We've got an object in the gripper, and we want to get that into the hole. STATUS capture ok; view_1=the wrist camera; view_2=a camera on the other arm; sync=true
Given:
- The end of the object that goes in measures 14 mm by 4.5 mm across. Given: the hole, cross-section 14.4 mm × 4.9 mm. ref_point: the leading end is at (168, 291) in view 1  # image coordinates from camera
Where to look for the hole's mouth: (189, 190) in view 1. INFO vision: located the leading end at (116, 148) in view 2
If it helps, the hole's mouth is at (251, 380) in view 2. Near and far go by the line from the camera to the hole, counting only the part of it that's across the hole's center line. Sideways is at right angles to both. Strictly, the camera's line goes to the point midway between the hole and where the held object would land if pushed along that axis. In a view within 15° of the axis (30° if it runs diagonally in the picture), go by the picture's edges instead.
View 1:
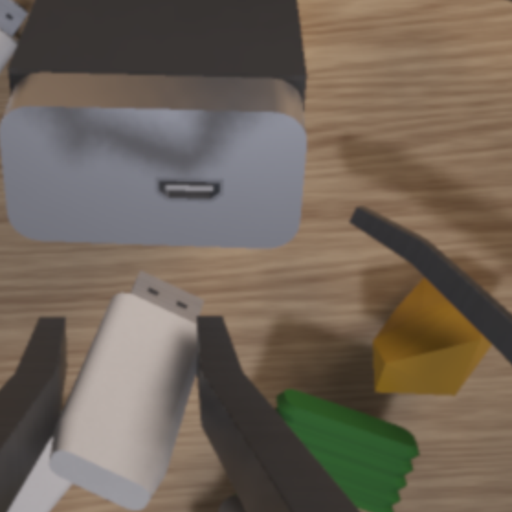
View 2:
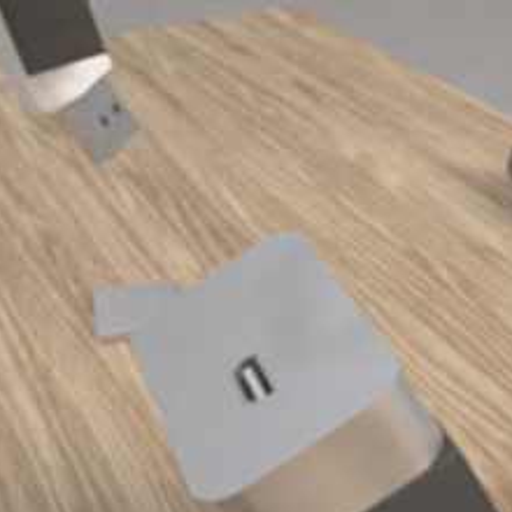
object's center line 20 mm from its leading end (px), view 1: (143, 361)
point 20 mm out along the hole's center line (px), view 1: (185, 241)
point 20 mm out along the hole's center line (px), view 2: (183, 287)
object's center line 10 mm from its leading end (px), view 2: (71, 85)
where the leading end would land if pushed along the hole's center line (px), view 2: (268, 360)
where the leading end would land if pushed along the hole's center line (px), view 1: (178, 175)

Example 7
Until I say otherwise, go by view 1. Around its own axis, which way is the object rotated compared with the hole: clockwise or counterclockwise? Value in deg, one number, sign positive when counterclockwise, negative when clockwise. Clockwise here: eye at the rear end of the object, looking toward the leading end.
-21

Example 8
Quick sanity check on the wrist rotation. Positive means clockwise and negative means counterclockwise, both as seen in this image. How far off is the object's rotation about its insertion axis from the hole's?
21°

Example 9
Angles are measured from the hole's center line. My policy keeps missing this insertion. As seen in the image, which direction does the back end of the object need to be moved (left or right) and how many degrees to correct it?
Right, 11 degrees

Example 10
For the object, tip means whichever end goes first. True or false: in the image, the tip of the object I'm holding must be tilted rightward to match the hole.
False

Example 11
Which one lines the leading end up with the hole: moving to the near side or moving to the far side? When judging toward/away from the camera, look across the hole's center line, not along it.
far side

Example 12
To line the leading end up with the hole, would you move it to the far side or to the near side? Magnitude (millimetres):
far side, 3.9 mm
